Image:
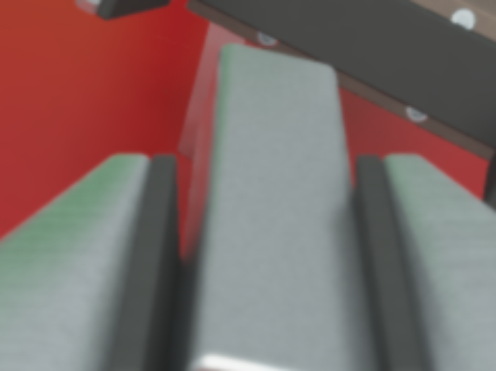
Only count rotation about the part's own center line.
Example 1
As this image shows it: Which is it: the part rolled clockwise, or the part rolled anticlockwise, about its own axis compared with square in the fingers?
Clockwise
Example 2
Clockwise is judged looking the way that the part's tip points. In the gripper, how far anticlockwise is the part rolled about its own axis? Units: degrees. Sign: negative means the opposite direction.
-15
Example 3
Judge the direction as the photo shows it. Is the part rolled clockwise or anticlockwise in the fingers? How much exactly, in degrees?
Clockwise, 15°
